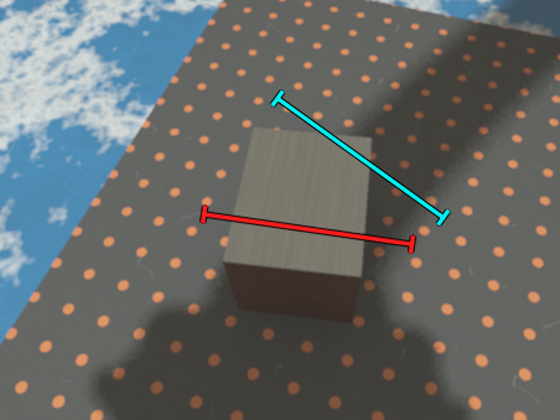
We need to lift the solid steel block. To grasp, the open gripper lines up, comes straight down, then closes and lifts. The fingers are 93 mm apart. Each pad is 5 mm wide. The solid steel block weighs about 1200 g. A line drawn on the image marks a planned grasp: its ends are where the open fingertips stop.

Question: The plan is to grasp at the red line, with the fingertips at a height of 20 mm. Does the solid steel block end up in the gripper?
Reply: Yes.
